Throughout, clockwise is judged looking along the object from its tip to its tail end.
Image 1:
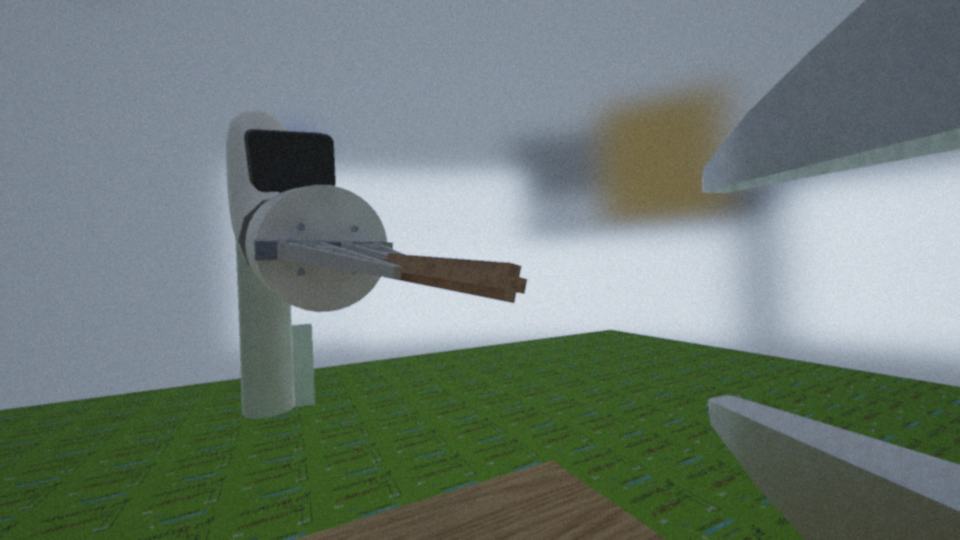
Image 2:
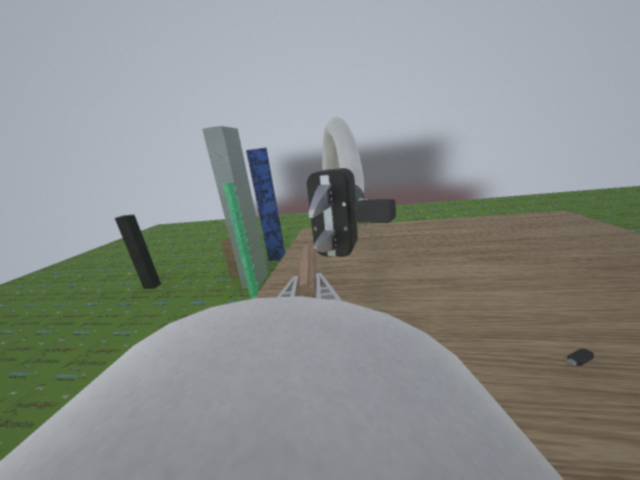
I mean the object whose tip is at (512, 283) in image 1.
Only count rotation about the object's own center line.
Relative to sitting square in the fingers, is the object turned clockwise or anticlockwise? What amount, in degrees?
Clockwise, 13.1°
